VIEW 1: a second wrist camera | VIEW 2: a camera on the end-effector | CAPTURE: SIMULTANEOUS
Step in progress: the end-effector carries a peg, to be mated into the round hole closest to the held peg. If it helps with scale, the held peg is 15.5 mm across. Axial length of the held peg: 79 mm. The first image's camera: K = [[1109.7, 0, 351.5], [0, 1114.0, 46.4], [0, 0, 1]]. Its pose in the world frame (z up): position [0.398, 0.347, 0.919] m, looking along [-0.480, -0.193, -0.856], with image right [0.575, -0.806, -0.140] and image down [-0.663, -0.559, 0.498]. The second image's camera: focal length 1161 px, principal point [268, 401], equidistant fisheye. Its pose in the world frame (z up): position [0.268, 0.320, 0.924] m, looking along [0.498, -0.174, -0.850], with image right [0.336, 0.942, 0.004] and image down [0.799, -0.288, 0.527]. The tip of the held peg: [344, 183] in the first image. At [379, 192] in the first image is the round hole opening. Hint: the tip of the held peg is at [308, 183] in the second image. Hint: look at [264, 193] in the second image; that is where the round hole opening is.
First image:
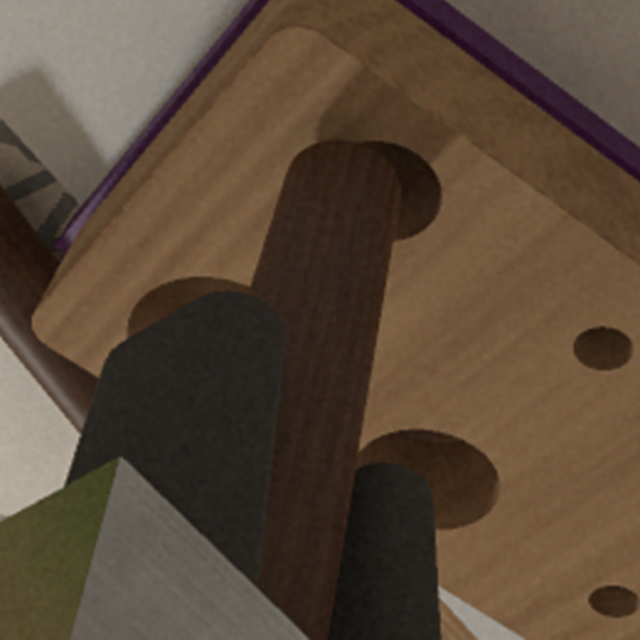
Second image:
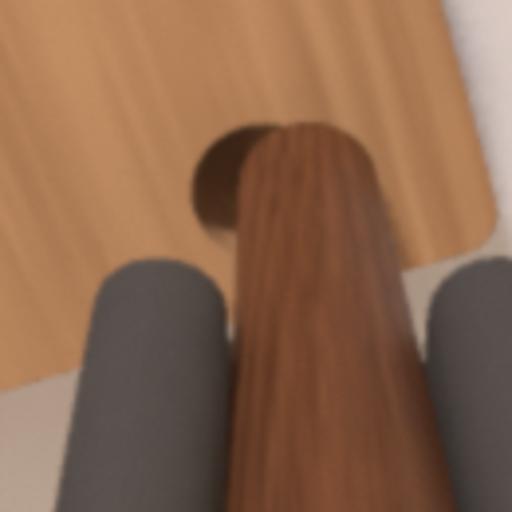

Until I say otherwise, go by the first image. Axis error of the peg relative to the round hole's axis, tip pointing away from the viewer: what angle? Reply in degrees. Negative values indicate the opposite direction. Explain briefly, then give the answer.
If it were straight, the peg would be seen about 38° from end-on
It's seen about 38° from end-on
Its back end leans 38 - 38 = 0°
=> 0
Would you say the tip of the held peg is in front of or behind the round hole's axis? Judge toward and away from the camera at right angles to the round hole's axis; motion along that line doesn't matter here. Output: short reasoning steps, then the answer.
The first image: tip at [344, 183], round hole at [379, 192]
The second image: tip at [308, 183], round hole at [264, 193]
Let g be the gap along the axis, d the offset away from the first image's camera, and s the offset to the right in the first image
s ≈ -4.9 mm
In the first image it looks -0.3 mm out along the axis: 0.62 g + 0.79 d + 0.02 s = -0.3
In the second image it looks -1.1 mm out along the axis: 0.37 g - 0.65 d + 0.66 s = -1.1
Solving: g = 2.2 mm, d = -2.0 mm
=> in front
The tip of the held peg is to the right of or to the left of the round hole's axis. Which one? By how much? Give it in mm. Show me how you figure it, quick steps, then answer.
Tip at [344, 183], round hole at [379, 192]
Gap along the axis ≈ 2.3 mm
Pushed straight in, it lands at [346, 173]
Its miss has a component of 36.4 px to the left
Scale that way ≈ 7.38 px/mm
Offset = 36.4 / 7.38 = 4.9 mm
=> 4.9 mm left
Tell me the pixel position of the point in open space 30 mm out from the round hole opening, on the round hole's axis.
[347, 355]
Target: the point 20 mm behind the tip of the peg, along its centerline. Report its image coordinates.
[319, 285]
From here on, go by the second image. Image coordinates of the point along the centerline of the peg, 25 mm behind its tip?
[317, 279]
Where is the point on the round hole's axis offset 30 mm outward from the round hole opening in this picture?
[265, 312]
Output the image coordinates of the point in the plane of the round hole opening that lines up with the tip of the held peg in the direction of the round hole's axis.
[307, 176]
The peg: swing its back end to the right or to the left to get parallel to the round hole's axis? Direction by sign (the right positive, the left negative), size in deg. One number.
0
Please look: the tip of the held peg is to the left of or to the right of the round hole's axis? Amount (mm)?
5.0 mm right
